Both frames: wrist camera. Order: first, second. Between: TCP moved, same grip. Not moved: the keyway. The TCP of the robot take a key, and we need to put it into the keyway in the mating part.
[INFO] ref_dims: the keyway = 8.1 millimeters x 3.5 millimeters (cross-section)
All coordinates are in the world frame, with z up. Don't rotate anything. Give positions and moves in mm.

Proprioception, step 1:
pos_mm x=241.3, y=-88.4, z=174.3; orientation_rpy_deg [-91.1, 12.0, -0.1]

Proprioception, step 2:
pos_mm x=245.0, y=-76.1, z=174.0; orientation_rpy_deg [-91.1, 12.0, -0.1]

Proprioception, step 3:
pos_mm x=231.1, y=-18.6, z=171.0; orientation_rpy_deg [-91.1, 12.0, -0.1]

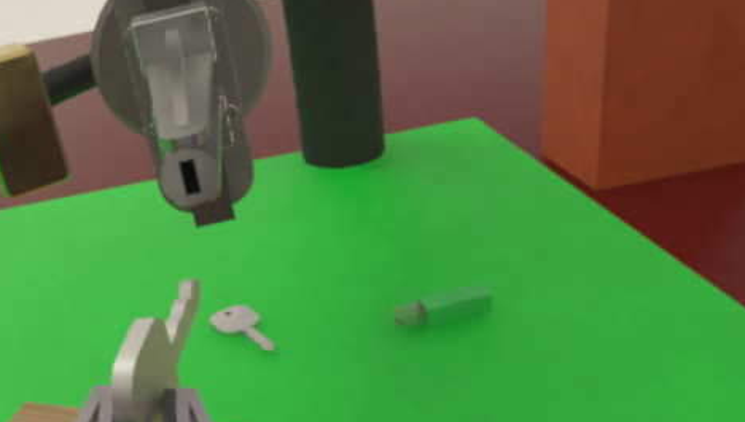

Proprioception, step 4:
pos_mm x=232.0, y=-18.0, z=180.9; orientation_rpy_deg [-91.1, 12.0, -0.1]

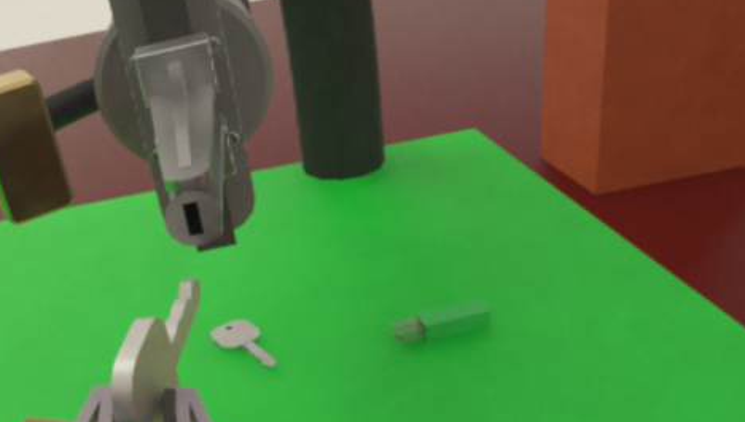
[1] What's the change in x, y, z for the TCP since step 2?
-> x=-13.0, y=58.1, z=6.9
